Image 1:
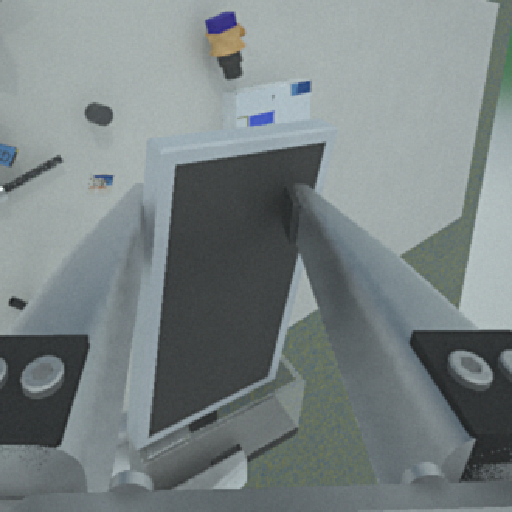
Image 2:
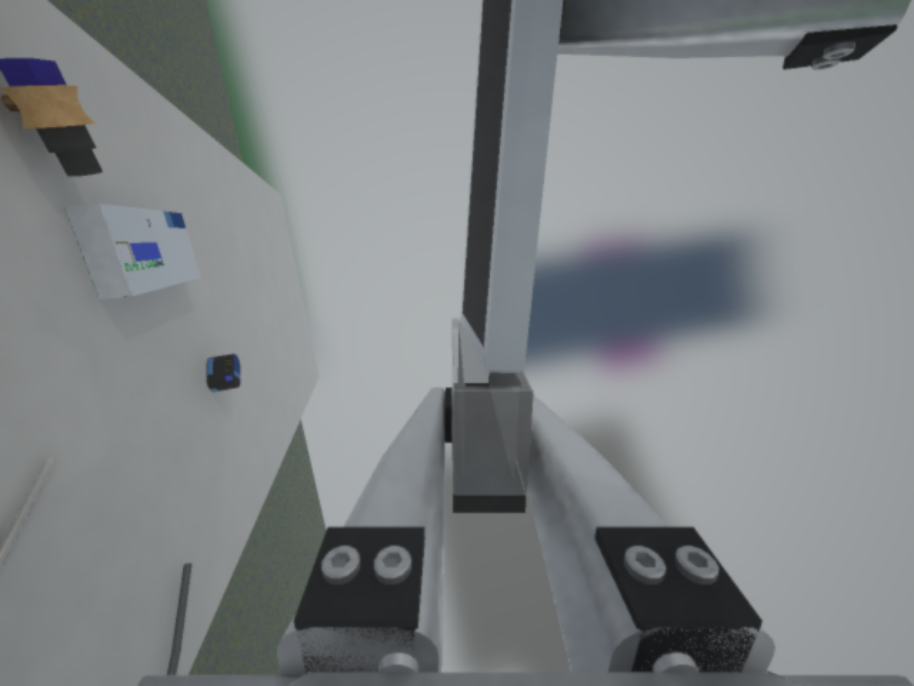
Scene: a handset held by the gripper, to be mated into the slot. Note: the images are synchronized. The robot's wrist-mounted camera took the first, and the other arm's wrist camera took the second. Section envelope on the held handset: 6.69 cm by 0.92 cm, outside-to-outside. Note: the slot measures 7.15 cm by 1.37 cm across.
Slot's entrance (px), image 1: (220, 399)
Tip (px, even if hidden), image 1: (206, 402)
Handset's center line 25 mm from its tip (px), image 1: (213, 360)
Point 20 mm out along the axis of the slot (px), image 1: (222, 365)
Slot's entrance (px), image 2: (481, 344)
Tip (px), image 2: (483, 342)
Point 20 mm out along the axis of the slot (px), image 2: (482, 284)
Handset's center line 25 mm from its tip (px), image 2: (490, 262)
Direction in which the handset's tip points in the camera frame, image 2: [-0.06, 0.97, 0.21]
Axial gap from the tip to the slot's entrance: 3 mm
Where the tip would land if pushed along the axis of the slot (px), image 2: (483, 350)
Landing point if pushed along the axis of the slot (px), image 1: (206, 407)
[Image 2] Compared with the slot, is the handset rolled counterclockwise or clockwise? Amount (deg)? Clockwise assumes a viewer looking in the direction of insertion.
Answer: 3.2° counterclockwise
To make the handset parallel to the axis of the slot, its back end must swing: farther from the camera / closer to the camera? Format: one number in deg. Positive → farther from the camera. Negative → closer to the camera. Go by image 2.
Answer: -4.4
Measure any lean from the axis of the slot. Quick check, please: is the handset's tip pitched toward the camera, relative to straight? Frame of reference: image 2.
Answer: Yes
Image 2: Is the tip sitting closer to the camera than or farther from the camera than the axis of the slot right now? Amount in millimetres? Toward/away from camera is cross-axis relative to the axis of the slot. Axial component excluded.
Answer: 7 mm closer
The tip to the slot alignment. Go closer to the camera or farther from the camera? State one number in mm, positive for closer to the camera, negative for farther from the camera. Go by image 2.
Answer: -7
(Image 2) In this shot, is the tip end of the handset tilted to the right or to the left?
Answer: It's tilted to the left.
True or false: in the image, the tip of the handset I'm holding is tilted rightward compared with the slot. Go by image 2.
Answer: False
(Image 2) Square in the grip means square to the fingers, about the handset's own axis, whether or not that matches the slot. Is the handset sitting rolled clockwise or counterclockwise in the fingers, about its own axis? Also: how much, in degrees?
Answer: 28.9° counterclockwise
